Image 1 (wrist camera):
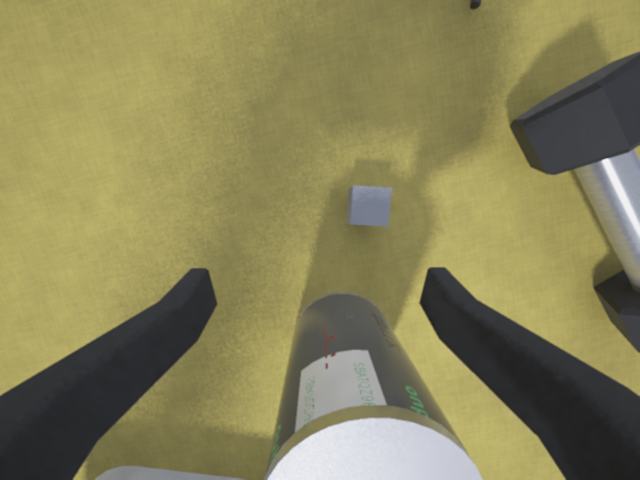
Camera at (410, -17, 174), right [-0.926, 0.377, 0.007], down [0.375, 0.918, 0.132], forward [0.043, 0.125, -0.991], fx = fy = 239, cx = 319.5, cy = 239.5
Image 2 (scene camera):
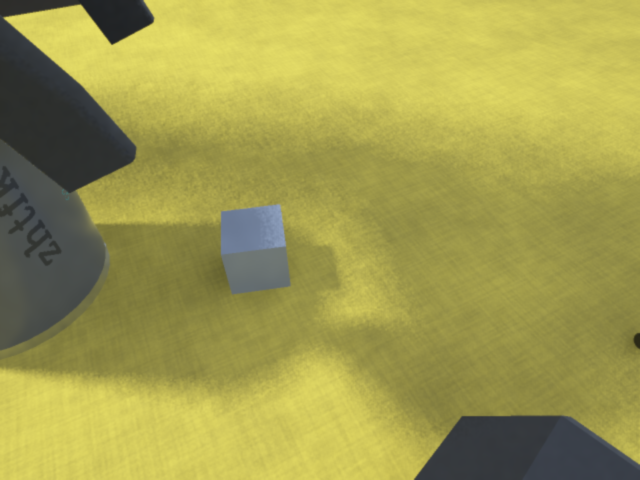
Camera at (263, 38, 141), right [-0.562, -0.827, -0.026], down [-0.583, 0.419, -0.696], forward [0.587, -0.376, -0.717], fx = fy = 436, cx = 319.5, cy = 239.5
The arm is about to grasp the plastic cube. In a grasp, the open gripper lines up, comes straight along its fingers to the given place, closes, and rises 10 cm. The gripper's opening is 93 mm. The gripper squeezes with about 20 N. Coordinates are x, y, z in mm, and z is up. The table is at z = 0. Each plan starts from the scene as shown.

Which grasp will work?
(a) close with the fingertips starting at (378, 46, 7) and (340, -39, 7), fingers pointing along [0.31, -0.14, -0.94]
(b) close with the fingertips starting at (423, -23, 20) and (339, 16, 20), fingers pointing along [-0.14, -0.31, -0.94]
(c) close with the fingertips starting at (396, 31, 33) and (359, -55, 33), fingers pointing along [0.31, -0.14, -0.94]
(b)

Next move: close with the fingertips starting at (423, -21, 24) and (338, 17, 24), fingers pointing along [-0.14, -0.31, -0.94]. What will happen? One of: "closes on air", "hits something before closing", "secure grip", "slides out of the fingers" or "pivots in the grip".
secure grip

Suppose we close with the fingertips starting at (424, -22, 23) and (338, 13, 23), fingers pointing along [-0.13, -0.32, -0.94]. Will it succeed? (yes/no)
yes

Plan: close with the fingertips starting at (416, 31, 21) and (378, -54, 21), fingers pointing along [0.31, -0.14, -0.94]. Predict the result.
A finger hits the can on the way in.

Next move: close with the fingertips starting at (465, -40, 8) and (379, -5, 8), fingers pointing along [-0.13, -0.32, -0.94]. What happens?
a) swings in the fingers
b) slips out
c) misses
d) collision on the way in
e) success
d
